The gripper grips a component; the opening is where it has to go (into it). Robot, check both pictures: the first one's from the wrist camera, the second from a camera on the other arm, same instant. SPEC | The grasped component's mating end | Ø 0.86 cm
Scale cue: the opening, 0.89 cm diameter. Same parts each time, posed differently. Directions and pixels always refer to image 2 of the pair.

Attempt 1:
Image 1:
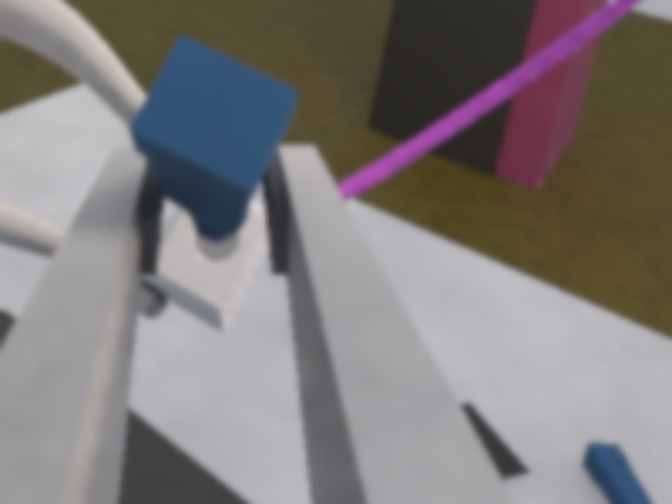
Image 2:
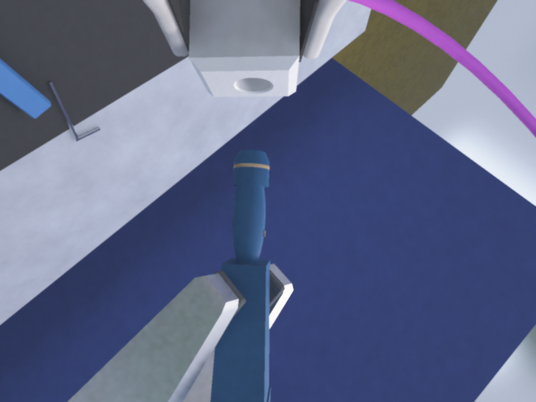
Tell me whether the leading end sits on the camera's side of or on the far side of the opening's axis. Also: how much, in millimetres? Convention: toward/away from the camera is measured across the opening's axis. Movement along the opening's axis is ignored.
0 mm

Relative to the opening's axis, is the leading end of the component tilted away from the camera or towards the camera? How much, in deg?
towards, 1°

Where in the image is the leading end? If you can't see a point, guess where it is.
(252, 152)

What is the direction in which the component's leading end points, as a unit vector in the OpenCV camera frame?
[0.04, -1.00, 0.03]

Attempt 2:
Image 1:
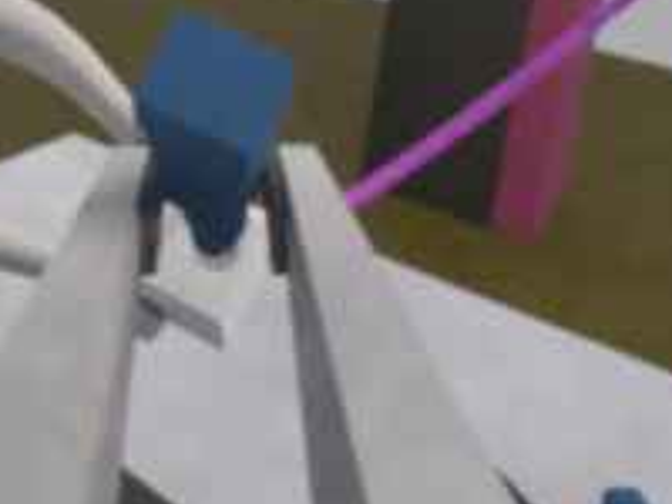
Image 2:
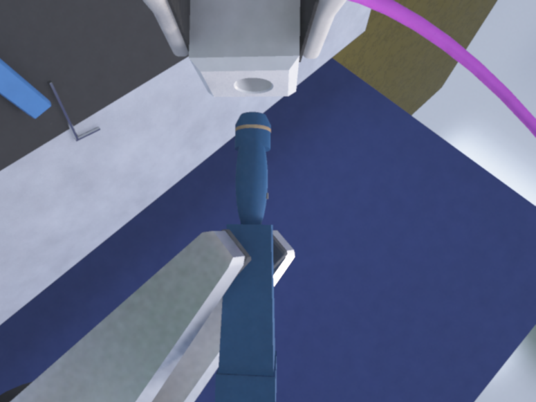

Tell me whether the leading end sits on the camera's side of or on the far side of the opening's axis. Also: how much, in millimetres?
0 mm

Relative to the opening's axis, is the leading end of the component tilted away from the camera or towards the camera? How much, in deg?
0°

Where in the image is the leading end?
(253, 115)

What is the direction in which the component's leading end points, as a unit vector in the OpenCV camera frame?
[0.02, -1.00, 0.04]

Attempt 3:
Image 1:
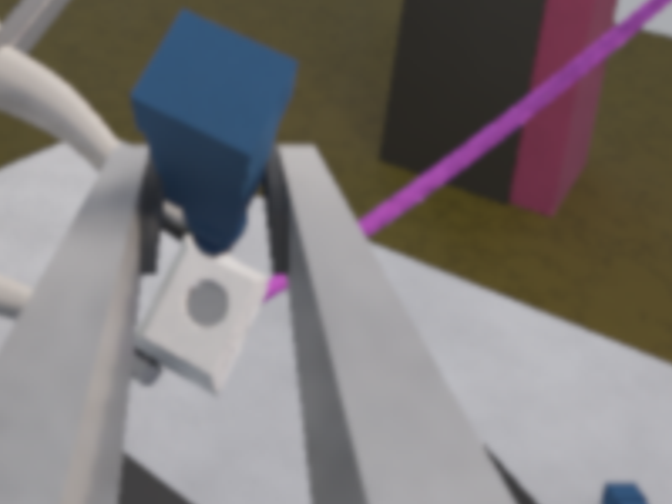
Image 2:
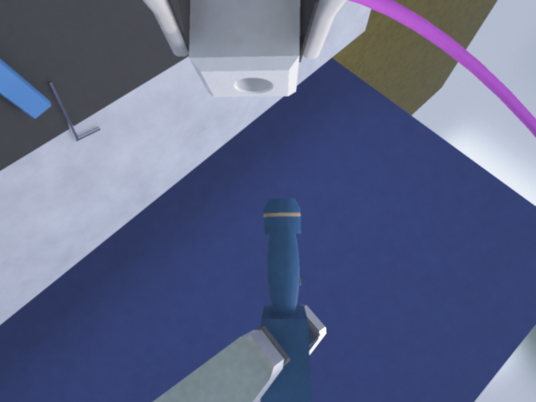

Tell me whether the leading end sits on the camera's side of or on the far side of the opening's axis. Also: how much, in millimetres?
camera's side, 1 mm

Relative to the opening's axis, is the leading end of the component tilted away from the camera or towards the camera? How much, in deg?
towards, 1°

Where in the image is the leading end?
(281, 199)

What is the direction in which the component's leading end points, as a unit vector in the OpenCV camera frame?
[-0.02, -1.00, 0.03]

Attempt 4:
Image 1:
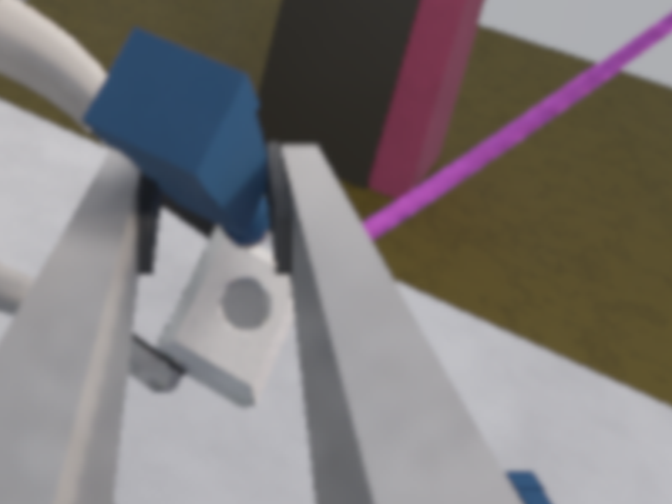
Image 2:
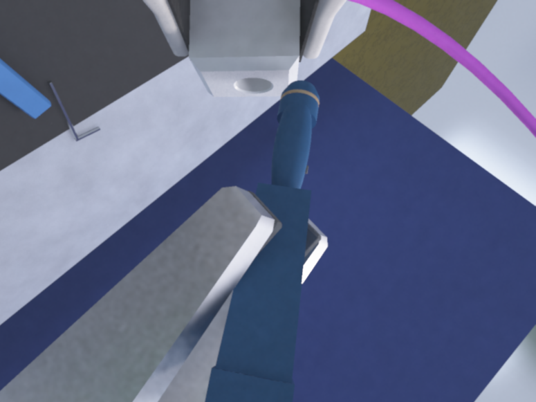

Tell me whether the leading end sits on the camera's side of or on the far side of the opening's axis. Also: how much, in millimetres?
camera's side, 6 mm

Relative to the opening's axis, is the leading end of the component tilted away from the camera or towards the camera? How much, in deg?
away, 16°

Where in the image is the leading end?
(301, 89)

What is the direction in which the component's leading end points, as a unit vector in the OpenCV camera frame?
[0.18, -0.93, 0.31]

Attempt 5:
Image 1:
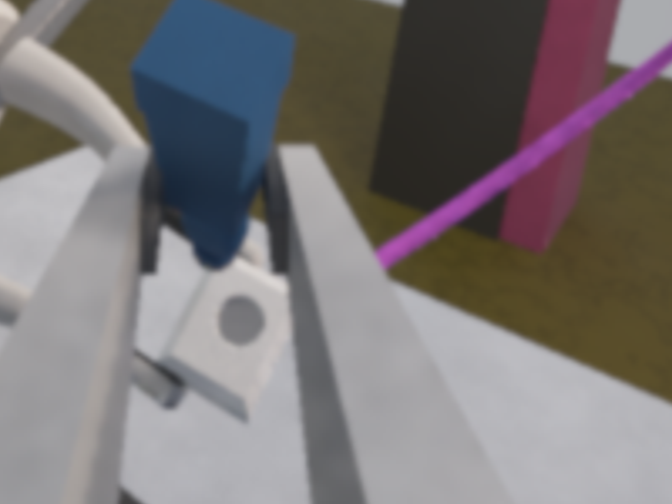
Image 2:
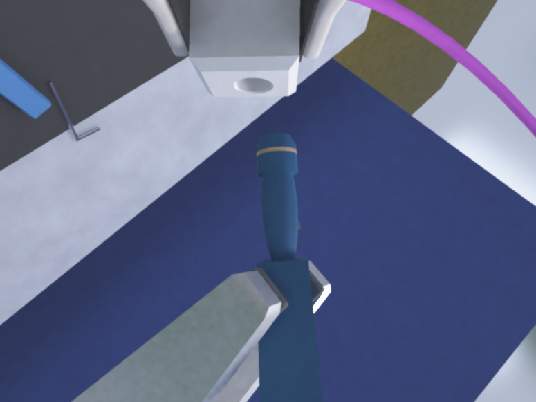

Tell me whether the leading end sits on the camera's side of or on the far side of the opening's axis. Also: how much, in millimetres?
camera's side, 9 mm

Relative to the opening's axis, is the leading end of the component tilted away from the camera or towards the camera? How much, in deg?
away, 3°

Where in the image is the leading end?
(275, 137)

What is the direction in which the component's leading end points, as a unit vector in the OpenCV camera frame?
[-0.06, -0.99, 0.09]

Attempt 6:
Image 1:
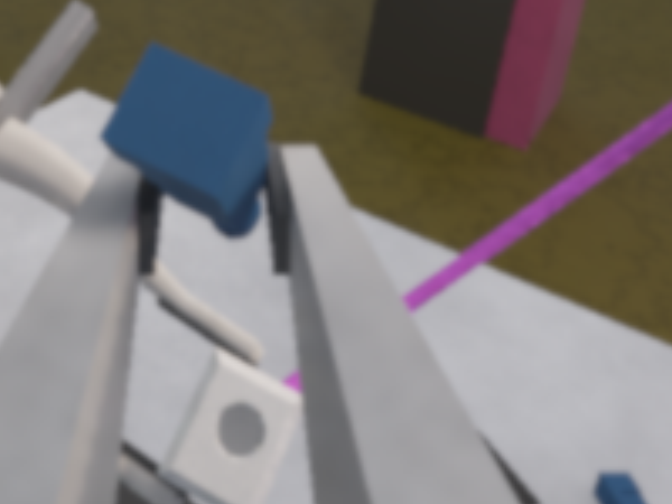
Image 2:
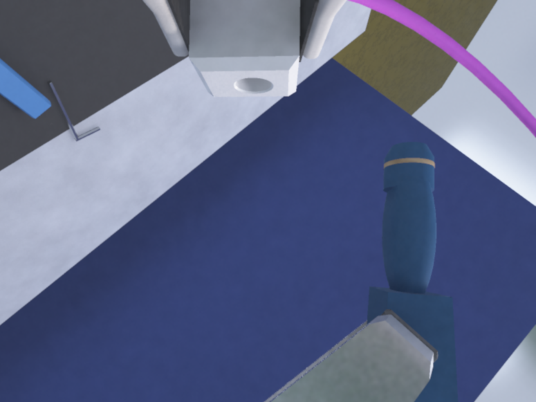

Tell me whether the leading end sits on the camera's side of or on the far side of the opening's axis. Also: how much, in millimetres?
camera's side, 13 mm

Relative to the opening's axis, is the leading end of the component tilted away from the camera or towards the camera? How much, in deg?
away, 6°

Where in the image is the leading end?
(408, 147)

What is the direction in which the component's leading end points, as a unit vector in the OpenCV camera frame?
[0.07, -0.99, 0.14]
